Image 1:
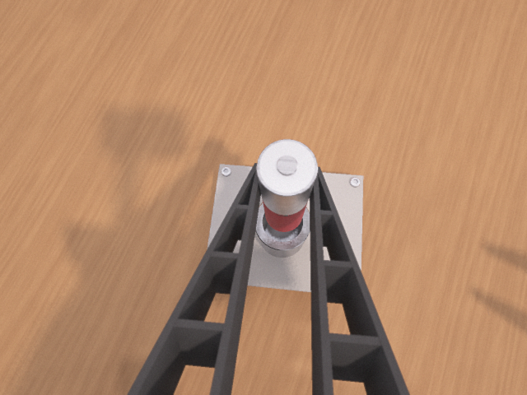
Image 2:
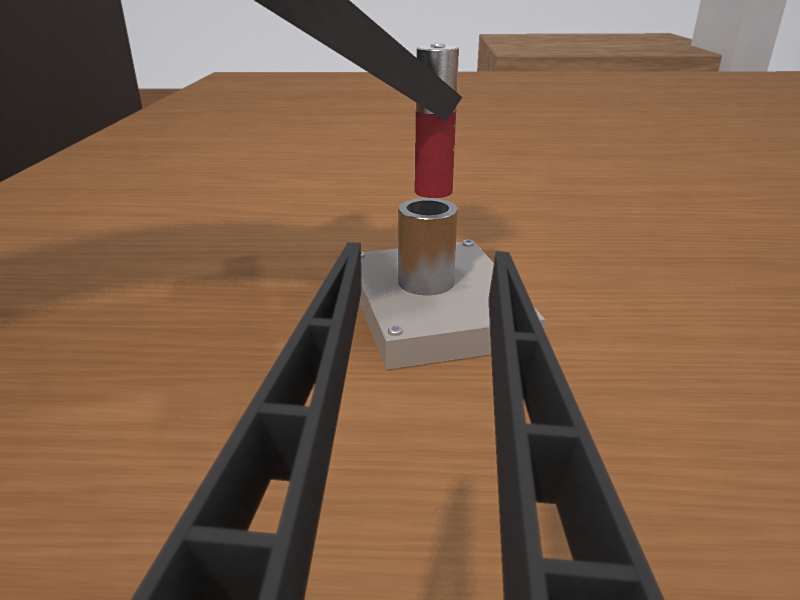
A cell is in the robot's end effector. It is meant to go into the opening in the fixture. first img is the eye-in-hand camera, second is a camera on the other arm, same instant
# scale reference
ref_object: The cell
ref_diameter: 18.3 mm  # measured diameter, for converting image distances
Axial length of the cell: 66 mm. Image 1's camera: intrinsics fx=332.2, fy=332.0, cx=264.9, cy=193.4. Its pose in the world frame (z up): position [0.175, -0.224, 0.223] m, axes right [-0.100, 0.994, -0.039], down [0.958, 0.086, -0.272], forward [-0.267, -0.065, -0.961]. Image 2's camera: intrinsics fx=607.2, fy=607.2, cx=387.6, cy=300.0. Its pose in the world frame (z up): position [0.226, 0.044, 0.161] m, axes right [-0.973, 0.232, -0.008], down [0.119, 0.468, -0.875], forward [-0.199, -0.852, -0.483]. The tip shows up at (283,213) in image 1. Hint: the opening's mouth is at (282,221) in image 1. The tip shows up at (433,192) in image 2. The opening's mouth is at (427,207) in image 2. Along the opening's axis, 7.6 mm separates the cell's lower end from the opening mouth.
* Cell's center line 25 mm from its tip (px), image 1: (284,200)
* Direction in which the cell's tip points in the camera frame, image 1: [0.04, 0.27, 0.96]
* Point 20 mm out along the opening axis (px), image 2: (428,167)
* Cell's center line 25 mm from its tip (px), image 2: (435,140)
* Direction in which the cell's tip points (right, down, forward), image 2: [0.01, 0.88, 0.48]
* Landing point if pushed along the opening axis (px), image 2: (433,207)
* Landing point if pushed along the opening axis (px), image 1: (283,216)

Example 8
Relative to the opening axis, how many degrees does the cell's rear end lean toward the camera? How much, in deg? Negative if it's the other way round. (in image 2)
0
